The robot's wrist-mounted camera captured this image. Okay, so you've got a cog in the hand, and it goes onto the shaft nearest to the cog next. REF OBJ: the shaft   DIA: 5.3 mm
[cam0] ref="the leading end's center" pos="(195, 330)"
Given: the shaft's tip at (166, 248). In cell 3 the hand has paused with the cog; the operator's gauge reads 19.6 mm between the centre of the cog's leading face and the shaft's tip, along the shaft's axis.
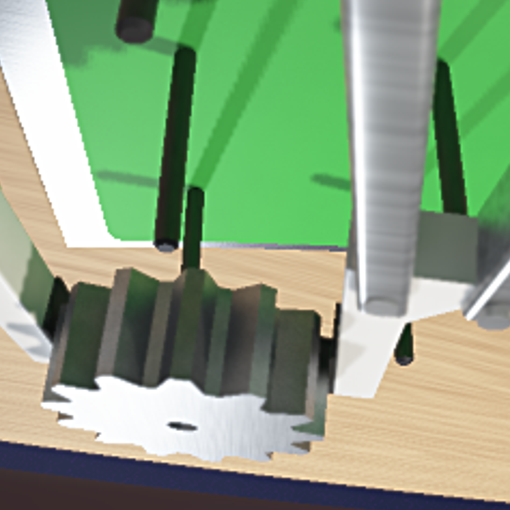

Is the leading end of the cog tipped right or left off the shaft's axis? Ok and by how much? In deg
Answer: 5° right
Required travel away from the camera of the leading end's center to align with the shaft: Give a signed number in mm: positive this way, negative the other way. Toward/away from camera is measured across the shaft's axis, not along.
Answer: 5.8
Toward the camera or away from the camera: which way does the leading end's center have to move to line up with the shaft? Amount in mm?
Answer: 5.8 mm away
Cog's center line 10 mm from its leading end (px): (187, 382)
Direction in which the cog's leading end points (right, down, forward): [0.08, -0.95, 0.30]
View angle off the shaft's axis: 61°
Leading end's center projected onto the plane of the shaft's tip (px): (200, 236)
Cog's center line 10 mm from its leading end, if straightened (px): (192, 382)
